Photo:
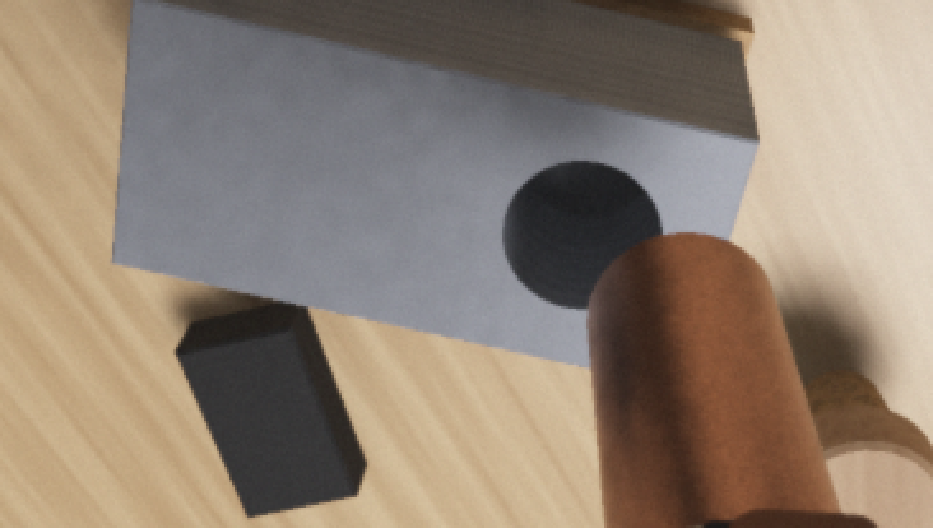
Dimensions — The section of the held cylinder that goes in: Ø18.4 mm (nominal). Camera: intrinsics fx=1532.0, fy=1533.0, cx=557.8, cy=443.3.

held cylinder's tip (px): [681, 318]
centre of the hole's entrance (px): [582, 237]
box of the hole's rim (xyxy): [502, 161, 662, 309]
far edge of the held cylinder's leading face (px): [677, 399]
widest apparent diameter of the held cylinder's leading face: 190 px
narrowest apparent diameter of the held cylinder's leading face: 165 px
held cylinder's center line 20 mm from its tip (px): [703, 430]
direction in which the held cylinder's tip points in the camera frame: [-0.03, -0.55, 0.84]
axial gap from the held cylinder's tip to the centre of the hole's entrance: 34.6 mm
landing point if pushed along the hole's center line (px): [675, 185]
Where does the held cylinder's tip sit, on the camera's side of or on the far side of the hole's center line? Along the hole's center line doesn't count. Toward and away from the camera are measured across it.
camera's side
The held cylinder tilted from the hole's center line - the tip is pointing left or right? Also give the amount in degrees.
4 deg left
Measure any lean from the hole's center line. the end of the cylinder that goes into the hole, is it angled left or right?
left
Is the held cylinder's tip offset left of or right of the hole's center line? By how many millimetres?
10.8 mm right
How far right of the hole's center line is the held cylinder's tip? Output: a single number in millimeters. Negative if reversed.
+10.8
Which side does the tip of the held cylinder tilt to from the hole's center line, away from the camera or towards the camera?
towards
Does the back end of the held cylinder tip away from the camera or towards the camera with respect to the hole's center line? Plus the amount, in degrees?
2 deg away
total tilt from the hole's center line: 5 deg
